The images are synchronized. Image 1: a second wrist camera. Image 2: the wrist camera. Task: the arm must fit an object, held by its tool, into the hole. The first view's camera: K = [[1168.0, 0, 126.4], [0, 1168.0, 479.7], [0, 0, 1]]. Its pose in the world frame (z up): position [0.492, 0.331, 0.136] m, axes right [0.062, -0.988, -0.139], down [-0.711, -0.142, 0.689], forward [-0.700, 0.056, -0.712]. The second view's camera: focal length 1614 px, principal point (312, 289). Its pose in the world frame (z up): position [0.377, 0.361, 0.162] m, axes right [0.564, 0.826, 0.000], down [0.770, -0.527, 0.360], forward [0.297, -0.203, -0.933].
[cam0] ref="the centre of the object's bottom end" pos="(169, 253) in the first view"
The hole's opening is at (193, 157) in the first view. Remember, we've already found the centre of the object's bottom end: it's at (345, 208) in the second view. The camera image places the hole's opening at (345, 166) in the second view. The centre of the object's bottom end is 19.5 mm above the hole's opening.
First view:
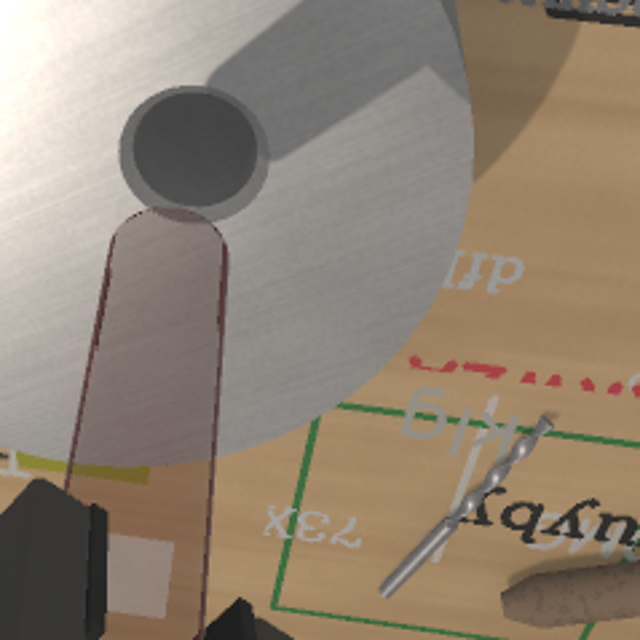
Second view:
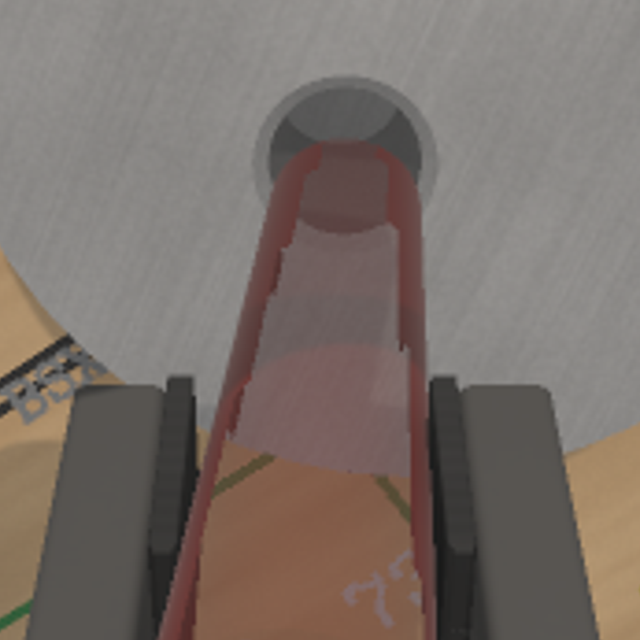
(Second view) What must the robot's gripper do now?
Swing the object's rear end 3° to the right, pivoting on its tip. Shift the object 1.9 mm away from the viewer. Then push it straight in.
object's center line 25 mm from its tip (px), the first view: (150, 399)
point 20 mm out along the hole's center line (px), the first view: (176, 244)
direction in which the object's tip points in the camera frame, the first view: [0.10, -0.72, 0.69]
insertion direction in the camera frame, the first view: [0.14, -0.69, 0.71]
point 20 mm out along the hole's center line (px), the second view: (349, 229)
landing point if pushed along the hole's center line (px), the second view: (341, 149)
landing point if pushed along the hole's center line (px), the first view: (186, 169)
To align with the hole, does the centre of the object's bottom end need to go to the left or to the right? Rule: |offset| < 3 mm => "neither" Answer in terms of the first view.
neither
